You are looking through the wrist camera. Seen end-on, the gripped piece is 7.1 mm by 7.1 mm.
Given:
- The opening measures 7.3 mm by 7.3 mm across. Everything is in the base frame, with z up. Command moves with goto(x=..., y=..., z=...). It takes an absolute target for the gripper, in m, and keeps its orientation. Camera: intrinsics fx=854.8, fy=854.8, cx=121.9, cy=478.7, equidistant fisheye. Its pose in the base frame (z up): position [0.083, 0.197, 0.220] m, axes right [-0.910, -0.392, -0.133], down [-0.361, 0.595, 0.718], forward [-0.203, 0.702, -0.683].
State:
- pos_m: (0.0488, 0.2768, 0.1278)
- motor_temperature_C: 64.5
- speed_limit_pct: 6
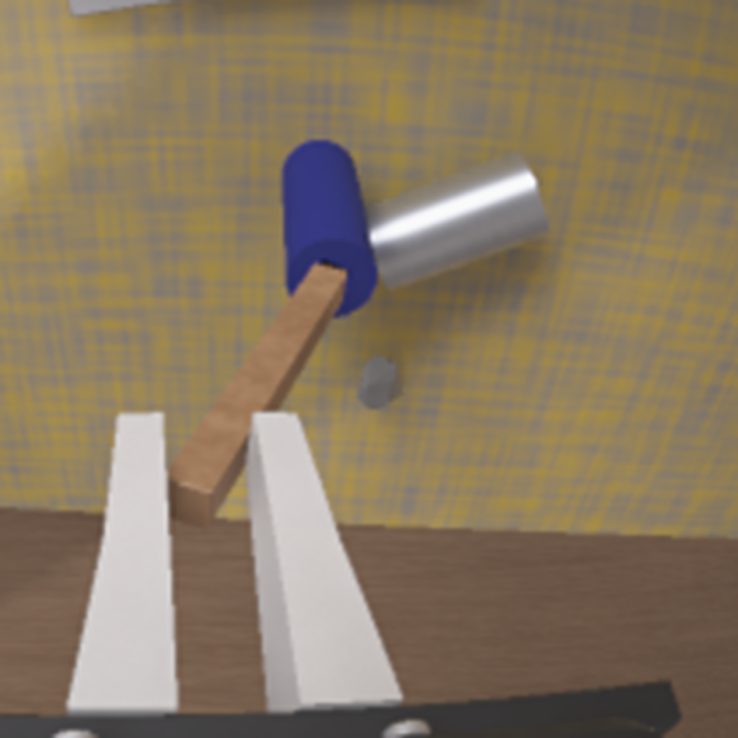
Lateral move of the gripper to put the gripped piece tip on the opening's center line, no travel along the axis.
goto(x=0.0459, y=0.2802, z=0.1278)
